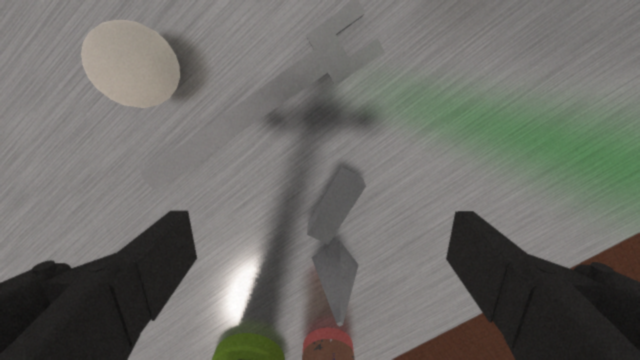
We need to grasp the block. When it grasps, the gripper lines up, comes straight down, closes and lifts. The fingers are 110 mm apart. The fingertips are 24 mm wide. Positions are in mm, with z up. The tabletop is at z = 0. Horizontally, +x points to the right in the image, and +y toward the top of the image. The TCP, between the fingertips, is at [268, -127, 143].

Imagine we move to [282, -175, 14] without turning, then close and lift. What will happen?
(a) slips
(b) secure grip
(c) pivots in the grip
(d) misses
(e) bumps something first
b

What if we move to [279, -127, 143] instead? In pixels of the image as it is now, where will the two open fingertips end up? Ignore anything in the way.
[217, 235] and [474, 235]

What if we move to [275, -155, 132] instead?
[226, 270] and [445, 270]

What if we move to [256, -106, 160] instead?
[127, 206] and [447, 207]

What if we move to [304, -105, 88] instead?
[288, 151] and [476, 151]

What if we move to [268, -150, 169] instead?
[172, 327] and [470, 328]

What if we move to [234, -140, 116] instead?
[155, 228] and [360, 228]

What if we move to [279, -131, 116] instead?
[238, 213] and [446, 213]
